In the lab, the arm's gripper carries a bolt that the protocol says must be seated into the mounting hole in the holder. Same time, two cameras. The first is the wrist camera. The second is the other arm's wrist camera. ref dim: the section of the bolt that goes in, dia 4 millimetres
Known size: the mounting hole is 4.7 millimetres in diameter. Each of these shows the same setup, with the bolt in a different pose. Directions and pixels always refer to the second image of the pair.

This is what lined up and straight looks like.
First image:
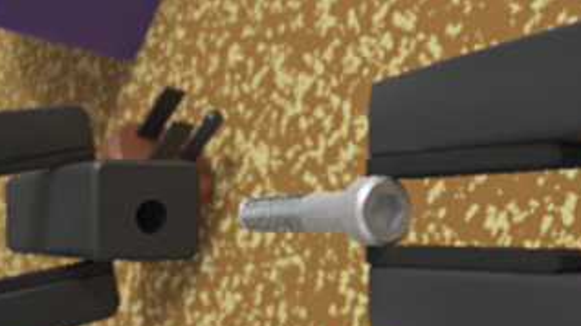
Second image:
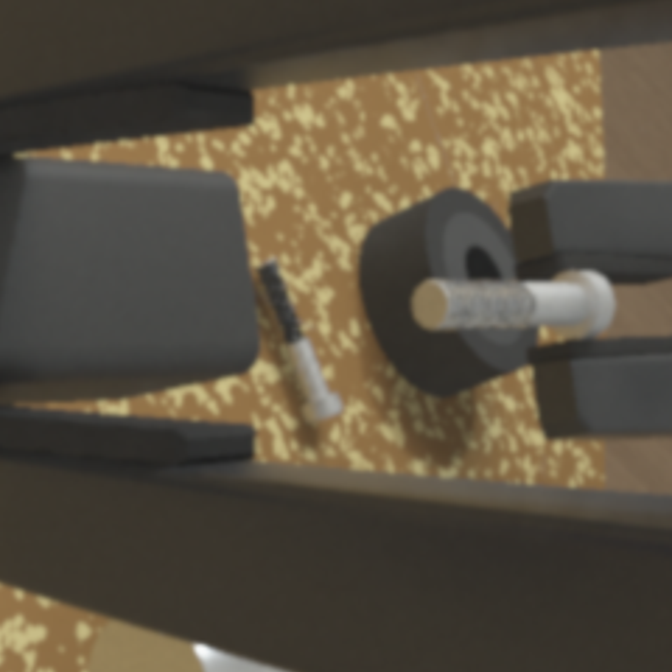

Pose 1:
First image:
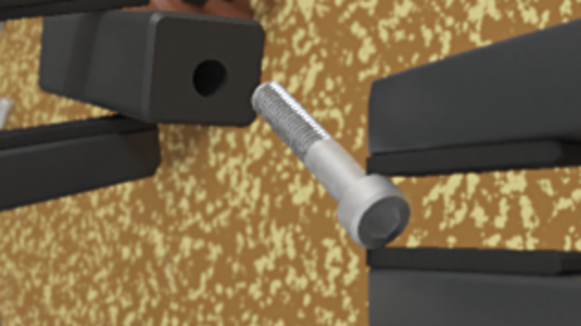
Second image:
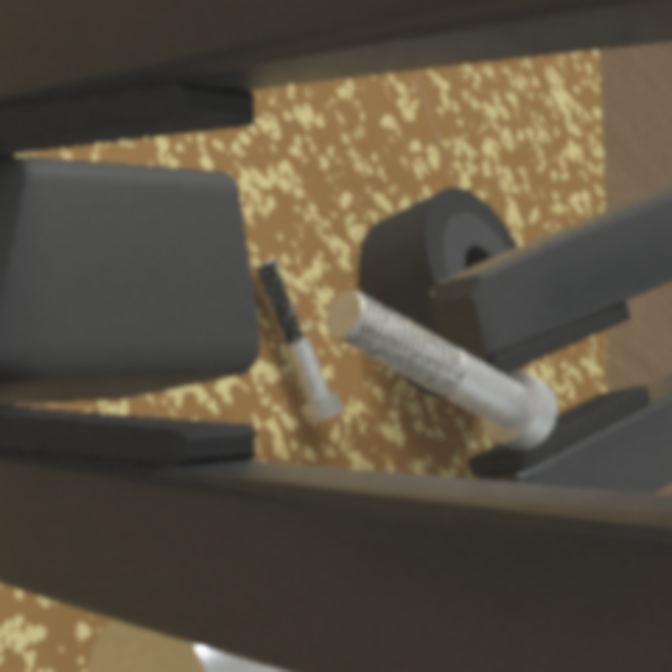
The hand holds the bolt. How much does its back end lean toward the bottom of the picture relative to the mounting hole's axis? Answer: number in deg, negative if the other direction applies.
20.4
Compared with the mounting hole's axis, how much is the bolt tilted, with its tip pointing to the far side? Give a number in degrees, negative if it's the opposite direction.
3.7
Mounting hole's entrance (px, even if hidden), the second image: (171, 303)
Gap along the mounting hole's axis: 17.1 mm

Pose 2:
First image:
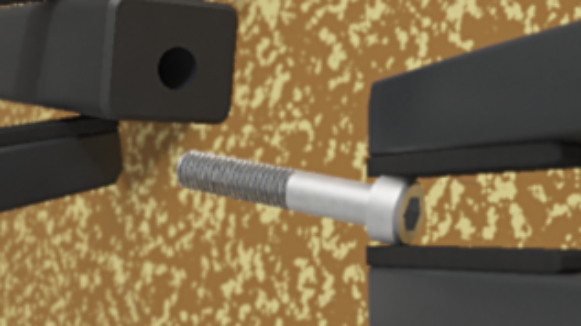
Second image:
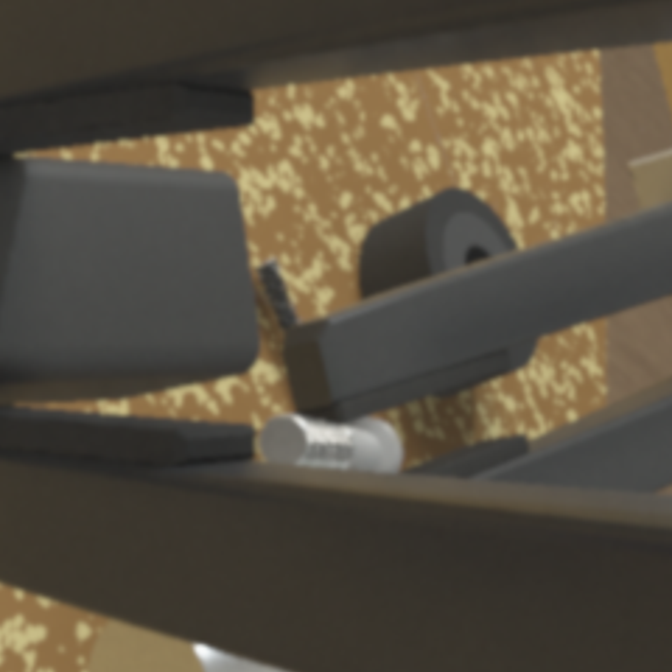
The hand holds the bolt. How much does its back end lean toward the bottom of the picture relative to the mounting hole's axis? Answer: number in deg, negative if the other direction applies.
5.6
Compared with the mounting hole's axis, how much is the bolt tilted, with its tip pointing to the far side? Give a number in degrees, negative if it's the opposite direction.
-25.4
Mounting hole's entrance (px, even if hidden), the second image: (171, 303)
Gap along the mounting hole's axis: 7.7 mm

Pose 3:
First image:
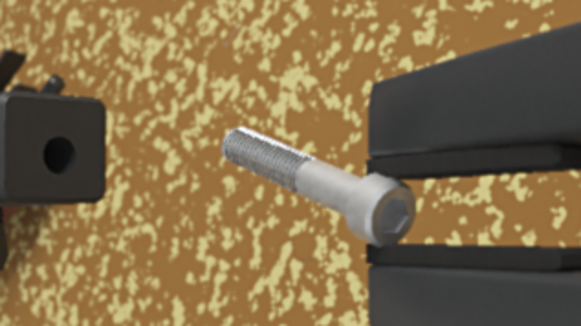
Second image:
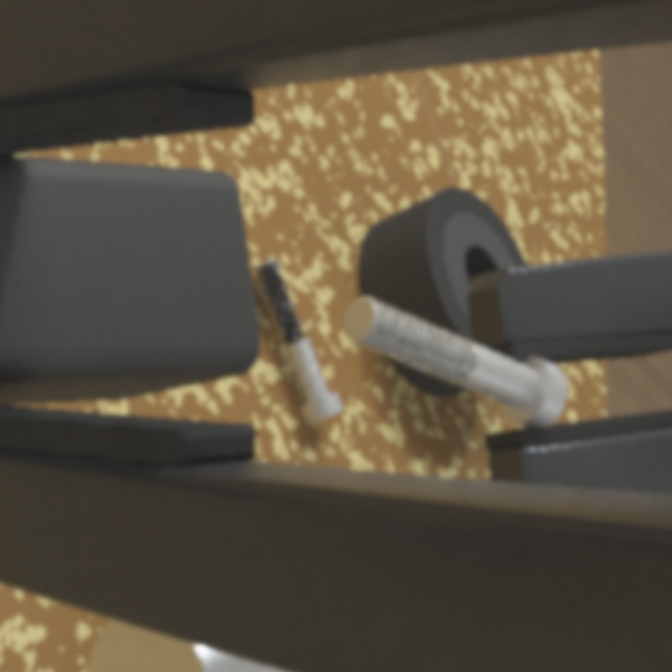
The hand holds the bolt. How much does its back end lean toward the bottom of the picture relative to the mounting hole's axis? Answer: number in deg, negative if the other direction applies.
16.9
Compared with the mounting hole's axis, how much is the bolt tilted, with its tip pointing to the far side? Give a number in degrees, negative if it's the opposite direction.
7.2
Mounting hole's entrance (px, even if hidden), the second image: (171, 303)
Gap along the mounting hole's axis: 27.5 mm
